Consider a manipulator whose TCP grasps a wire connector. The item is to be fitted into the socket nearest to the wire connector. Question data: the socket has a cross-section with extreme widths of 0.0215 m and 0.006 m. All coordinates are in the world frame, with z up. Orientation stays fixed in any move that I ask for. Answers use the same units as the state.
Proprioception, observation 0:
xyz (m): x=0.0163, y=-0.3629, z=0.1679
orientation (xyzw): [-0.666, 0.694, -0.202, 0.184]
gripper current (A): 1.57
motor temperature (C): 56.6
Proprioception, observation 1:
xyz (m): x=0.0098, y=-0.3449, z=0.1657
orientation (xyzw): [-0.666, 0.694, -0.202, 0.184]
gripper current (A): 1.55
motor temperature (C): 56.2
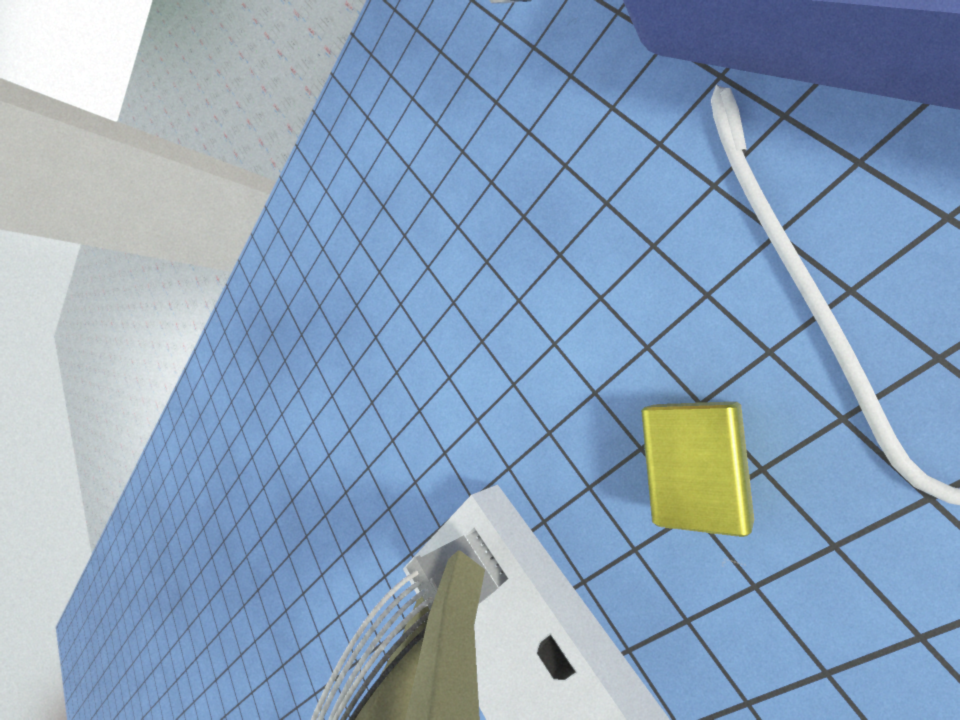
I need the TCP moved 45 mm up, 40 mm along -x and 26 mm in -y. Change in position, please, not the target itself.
x=-0.0400, y=-0.0260, z=0.0450
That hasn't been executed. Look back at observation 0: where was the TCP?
x=0.0163, y=-0.3629, z=0.1679
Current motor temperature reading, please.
56.2 C
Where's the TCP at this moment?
x=0.0098, y=-0.3449, z=0.1657
